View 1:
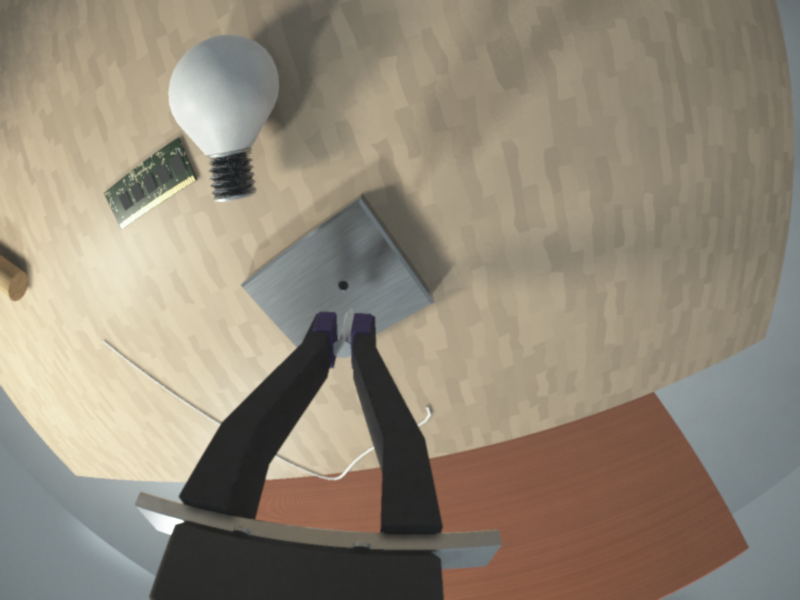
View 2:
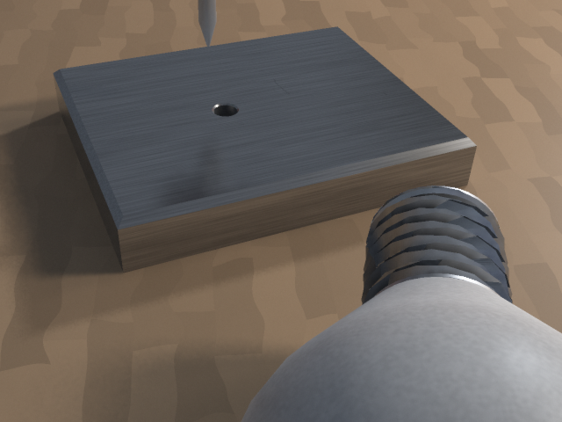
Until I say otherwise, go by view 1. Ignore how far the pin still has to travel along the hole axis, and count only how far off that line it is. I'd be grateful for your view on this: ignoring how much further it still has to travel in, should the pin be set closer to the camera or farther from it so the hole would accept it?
closer

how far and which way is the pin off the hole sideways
8.1 mm right
